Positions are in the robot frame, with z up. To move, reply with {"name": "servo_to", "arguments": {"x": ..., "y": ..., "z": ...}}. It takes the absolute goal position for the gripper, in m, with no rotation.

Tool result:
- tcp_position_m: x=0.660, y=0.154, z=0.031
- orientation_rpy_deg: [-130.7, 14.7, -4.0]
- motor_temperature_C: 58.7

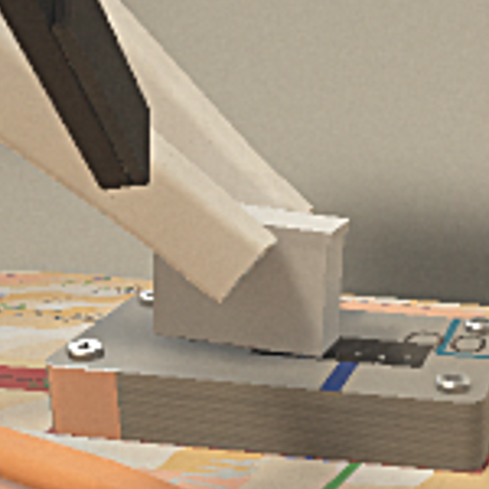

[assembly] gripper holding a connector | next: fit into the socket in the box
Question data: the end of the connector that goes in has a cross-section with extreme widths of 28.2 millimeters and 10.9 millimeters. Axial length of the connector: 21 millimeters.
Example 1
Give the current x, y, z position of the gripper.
x=0.660, y=0.154, z=0.031
